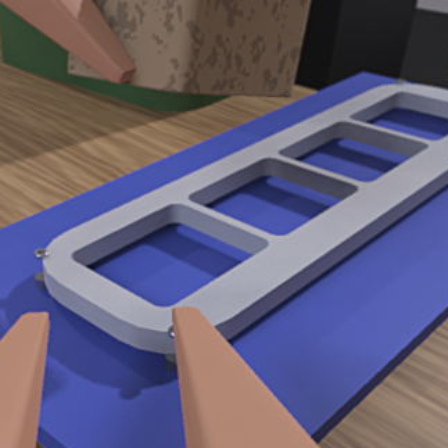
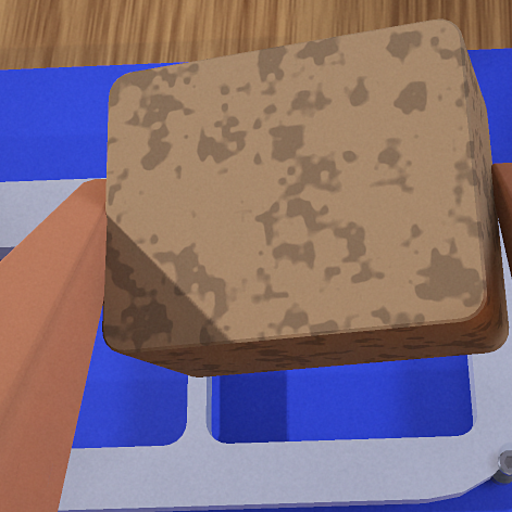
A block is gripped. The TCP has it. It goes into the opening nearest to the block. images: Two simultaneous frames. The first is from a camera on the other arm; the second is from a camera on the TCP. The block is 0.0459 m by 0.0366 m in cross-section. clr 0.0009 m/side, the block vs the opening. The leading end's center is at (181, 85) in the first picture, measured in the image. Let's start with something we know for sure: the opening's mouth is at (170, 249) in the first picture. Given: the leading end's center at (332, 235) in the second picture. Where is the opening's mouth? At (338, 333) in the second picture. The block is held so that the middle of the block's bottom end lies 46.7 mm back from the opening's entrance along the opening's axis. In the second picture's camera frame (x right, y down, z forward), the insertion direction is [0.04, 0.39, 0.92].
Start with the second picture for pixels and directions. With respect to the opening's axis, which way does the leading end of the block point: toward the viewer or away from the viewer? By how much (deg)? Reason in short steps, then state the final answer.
Leading end at (332, 235)
20 mm back along its center line: (288, 192)
If it were straight, that would be at (328, 176)
The difference has a component of 11.6 px toward the viewer
At about 7.54 px/mm, that's 11.6 / 7.54 = 1.5 mm
Its tail end leans asin(1.5 / 20) = 4° that way, so its leading end points away from the viewer
Answer: away, 4°
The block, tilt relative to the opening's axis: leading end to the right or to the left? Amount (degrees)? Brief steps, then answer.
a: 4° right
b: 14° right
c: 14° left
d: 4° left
Leading end at (332, 235)
20 mm back along its center line: (288, 192)
If it were straight, that would be at (328, 176)
The difference has a component of 41.5 px to the left
At about 8.27 px/mm, that's 41.5 / 8.27 = 5.0 mm
Its tail end leans asin(5.0 / 20) = 14° that way, so its leading end points to the right
Answer: b
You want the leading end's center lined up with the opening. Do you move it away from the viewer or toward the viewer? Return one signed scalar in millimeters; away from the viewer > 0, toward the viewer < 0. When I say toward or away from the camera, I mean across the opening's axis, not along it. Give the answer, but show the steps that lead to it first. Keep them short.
The second picture: leading end at (332, 235), opening at (338, 333)
The first picture: leading end at (181, 85), opening at (170, 249)
Let g be the gap along the axis, d the offset away from the second picture's camera, and s the offset to the right in the second picture
s ≈ 0.0 mm
In the second picture it looks 13.6 mm out along the axis: 0.27 g + 0.96 d = 13.6
In the first picture it looks 39.8 mm out along the axis: 0.86 g - 0.32 d - 0.39 s = 39.8
Solving: g = 46.7 mm, d = 1.0 mm
Answer: -1.0
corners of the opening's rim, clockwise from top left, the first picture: (65, 255), (175, 201), (274, 242), (164, 311)
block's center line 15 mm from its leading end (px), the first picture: (191, 18)
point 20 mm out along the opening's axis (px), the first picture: (173, 185)
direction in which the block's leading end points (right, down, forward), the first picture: [-0.11, 0.91, 0.41]
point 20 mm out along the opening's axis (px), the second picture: (336, 300)
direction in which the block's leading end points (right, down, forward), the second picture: [0.28, 0.29, 0.91]
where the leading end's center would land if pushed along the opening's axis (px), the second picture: (337, 326)
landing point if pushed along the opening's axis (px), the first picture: (174, 250)
